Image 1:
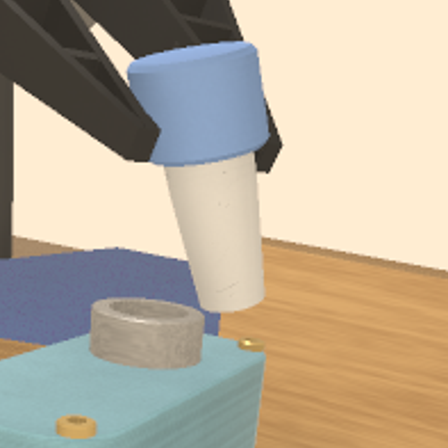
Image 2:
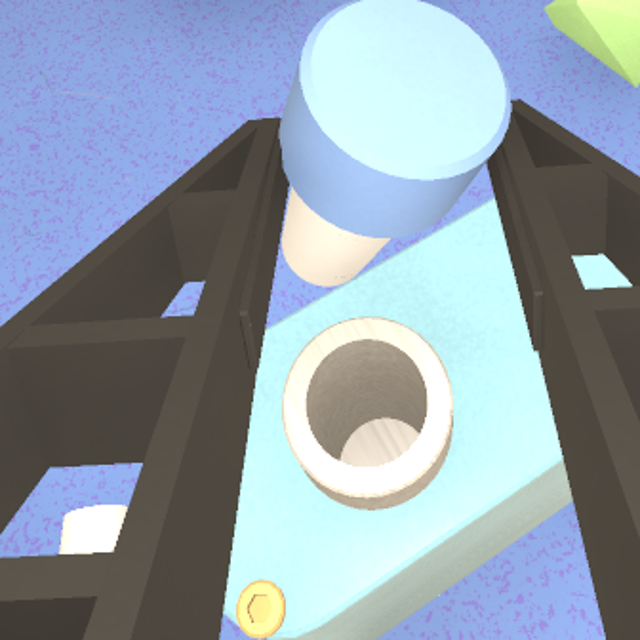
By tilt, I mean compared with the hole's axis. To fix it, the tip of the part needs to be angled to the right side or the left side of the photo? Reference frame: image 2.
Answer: It needs to be angled to the right side.
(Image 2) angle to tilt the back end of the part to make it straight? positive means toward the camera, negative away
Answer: -7.0°
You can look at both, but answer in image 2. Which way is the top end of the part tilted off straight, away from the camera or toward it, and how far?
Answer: Toward the camera, 7.0 degrees
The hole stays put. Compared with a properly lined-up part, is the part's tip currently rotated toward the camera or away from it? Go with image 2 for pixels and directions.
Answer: The tip is rotated 7.0° away from the camera.
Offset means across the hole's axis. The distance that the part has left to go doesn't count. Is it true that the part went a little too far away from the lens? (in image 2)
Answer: Yes
